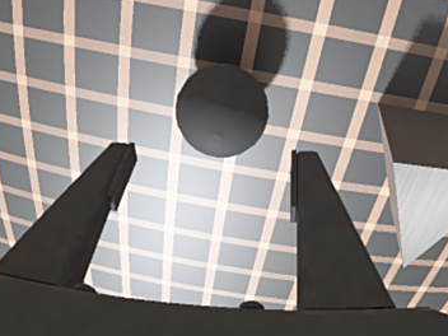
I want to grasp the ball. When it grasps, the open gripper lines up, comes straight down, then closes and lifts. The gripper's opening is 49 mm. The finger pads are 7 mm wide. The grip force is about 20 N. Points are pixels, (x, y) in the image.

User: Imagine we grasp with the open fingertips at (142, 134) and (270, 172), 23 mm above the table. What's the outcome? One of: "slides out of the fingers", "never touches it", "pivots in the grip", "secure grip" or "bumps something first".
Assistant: slides out of the fingers
